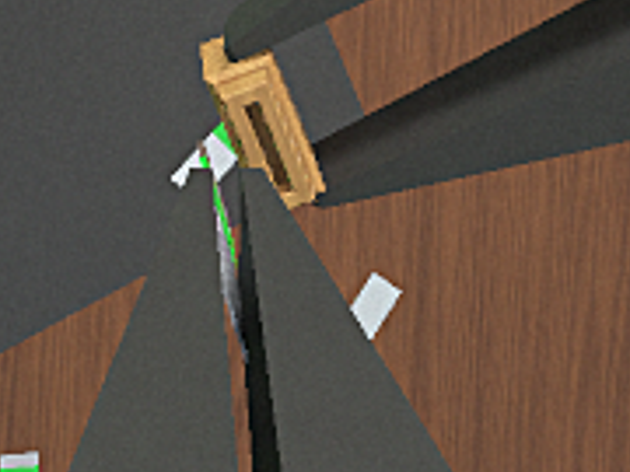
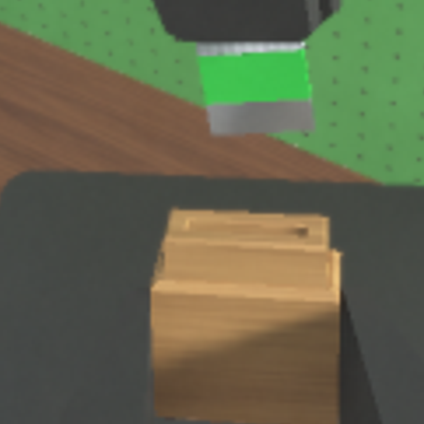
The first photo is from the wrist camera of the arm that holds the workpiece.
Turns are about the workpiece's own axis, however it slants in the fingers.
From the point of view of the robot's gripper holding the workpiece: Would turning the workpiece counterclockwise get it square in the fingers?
no
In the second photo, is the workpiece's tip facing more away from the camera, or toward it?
away
